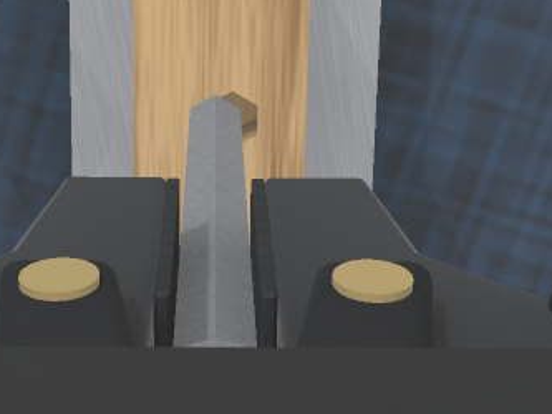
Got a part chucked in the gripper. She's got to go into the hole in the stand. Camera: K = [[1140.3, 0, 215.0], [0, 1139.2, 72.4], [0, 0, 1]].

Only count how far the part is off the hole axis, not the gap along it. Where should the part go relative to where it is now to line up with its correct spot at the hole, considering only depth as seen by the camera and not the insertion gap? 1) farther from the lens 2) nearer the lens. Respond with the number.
1
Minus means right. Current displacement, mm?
2 mm
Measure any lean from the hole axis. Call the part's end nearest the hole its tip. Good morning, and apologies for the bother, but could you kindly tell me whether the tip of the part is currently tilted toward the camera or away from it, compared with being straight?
Toward
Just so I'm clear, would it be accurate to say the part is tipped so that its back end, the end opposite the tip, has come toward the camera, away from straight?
No
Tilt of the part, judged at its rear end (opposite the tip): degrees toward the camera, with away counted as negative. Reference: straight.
-2°
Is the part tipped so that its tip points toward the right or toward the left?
Its tip points toward the left.
